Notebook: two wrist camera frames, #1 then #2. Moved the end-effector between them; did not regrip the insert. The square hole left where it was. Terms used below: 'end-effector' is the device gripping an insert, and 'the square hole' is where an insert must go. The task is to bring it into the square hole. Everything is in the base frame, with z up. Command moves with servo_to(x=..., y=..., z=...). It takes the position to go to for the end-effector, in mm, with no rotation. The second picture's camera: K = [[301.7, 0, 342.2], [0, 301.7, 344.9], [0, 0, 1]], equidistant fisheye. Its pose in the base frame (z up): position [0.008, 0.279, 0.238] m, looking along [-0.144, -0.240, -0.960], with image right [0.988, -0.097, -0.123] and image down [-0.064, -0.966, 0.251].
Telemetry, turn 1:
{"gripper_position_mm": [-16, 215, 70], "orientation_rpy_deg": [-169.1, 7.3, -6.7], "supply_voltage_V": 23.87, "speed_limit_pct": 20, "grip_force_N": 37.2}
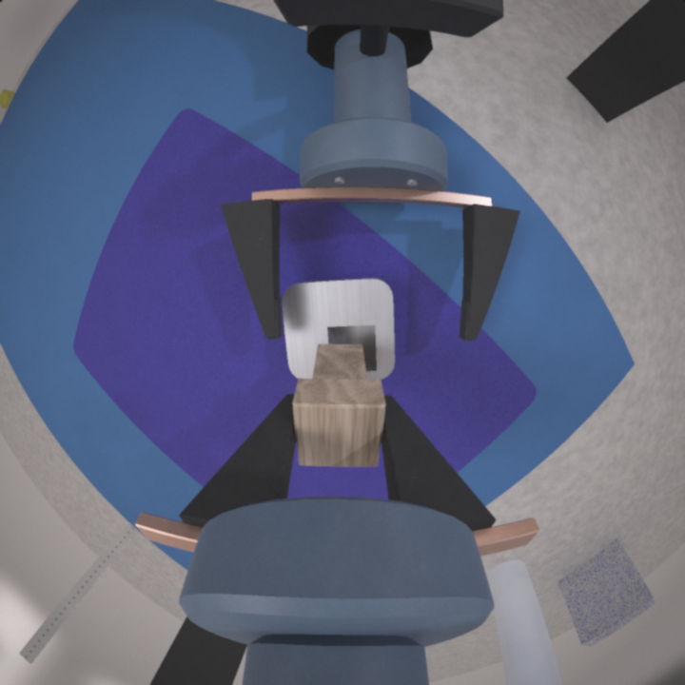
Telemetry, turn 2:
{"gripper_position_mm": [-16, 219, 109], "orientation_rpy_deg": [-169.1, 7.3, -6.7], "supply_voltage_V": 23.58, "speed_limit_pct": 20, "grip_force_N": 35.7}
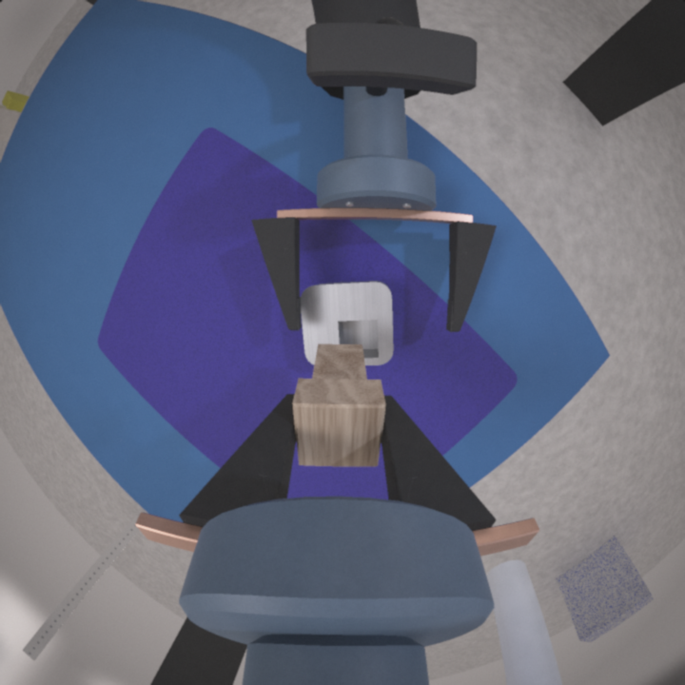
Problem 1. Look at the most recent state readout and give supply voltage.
23.58 V
